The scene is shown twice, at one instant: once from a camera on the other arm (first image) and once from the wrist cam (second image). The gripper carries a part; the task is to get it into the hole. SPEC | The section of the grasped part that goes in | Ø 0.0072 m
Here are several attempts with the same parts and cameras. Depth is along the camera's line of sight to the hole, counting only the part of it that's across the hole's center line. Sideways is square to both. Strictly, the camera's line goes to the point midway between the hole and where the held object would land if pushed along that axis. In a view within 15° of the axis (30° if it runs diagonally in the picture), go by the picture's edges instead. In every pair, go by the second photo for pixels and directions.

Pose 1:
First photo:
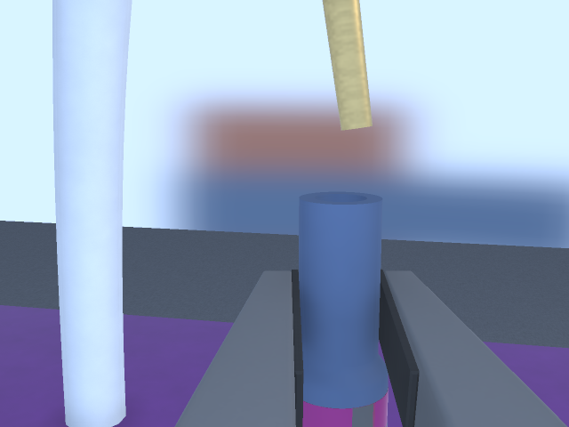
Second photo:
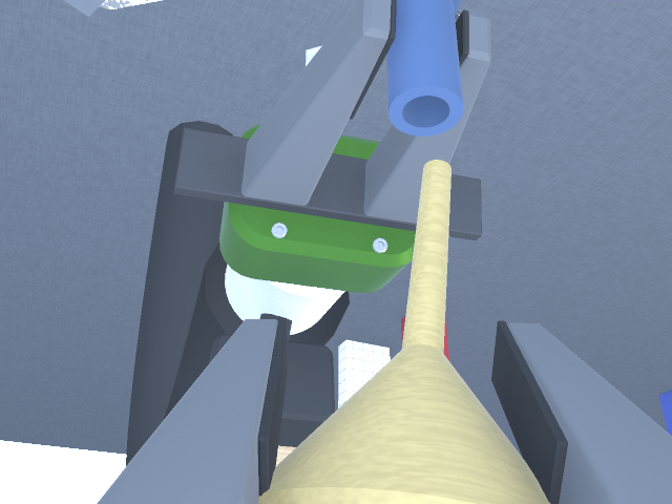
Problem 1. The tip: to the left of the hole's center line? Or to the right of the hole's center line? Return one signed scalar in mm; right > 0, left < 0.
2
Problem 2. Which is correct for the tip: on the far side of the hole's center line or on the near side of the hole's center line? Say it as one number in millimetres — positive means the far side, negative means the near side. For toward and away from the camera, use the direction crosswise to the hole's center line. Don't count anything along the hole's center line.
3
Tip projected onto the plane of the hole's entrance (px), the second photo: [433, 120]

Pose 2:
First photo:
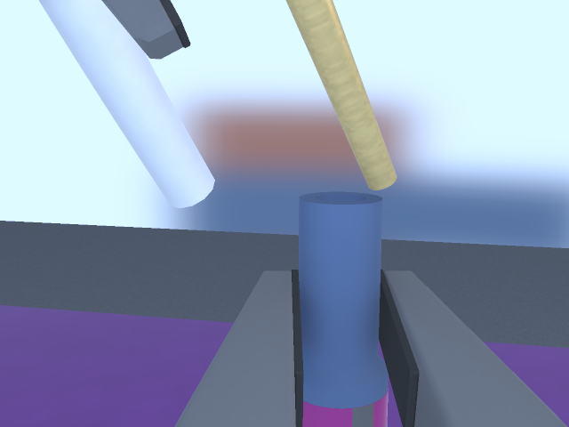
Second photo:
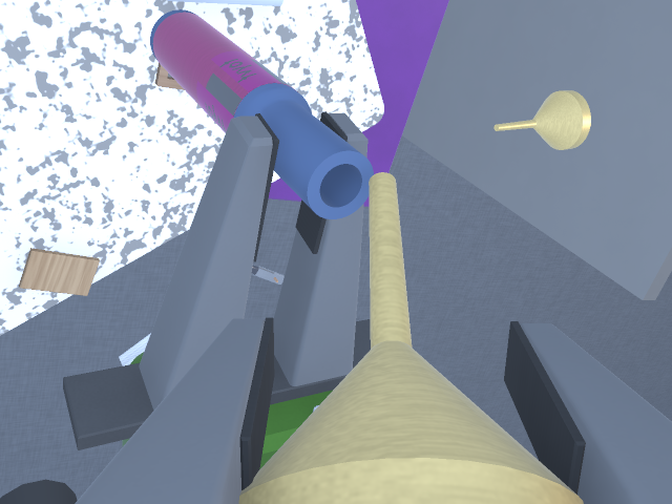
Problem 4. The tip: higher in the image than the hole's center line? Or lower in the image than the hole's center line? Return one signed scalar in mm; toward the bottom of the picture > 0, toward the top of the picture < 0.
-6
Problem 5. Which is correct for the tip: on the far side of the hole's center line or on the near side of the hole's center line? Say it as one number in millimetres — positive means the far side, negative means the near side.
6
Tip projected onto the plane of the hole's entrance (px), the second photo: [375, 176]

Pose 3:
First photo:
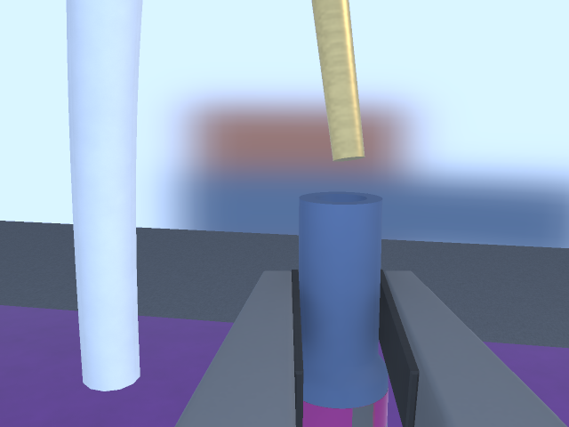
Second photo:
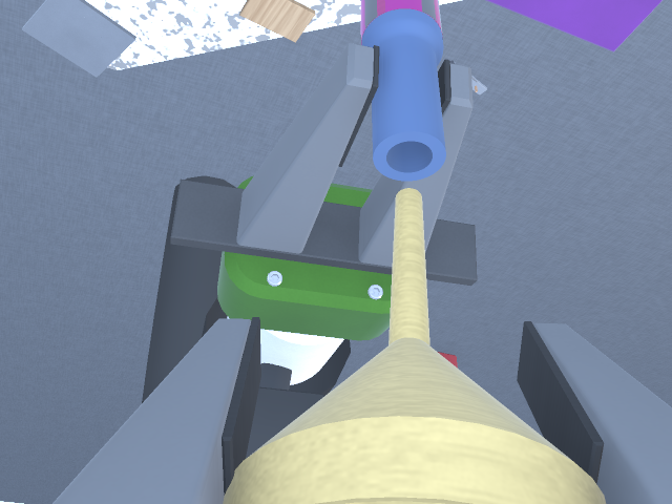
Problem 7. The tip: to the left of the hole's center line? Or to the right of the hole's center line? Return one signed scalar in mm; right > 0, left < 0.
-1
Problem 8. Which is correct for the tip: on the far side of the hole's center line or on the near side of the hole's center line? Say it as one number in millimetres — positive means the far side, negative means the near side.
5
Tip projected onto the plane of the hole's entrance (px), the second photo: [407, 171]
